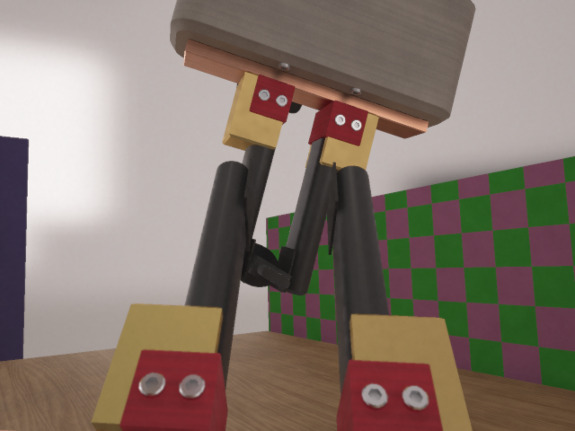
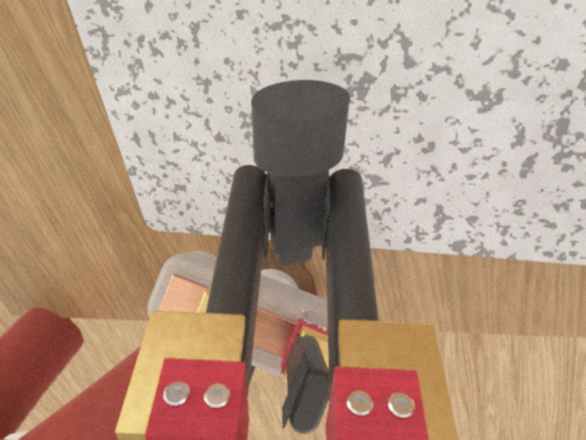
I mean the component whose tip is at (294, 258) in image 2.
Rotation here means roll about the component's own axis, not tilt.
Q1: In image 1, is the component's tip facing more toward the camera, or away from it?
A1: toward
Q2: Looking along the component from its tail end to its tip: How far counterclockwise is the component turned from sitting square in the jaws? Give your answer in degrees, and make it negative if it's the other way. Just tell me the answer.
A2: 17.3
